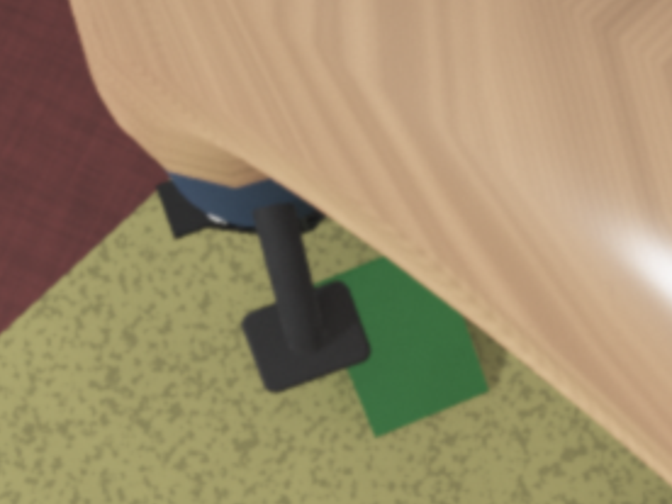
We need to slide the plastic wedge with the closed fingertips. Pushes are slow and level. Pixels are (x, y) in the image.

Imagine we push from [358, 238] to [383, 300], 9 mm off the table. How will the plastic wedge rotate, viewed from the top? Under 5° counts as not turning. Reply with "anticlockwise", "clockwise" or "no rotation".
no rotation
